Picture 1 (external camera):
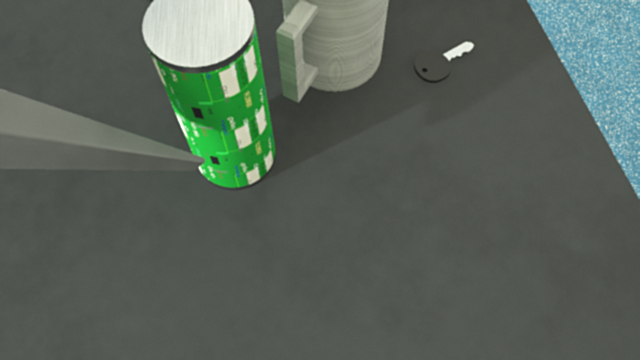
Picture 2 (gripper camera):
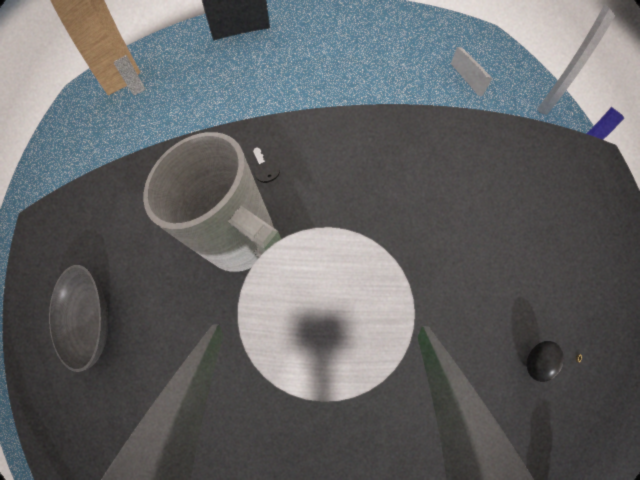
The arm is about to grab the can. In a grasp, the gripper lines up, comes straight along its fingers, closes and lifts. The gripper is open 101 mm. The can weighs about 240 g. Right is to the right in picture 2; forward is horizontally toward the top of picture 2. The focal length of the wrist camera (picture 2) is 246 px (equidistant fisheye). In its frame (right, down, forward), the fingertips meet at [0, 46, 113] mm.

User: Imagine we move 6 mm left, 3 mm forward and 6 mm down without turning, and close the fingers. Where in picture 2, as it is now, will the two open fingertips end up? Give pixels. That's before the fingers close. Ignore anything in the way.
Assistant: [215, 324] and [404, 328]

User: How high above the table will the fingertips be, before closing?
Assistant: 78 mm

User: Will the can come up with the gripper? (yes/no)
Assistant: yes

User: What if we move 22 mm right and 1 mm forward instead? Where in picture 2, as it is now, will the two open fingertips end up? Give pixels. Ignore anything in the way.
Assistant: [263, 330] and [456, 324]

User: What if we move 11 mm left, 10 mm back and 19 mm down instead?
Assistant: [216, 345] and [390, 350]

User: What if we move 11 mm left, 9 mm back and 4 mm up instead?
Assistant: [198, 343] and [402, 350]

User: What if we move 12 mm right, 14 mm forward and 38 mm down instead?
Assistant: [261, 310] and [413, 309]
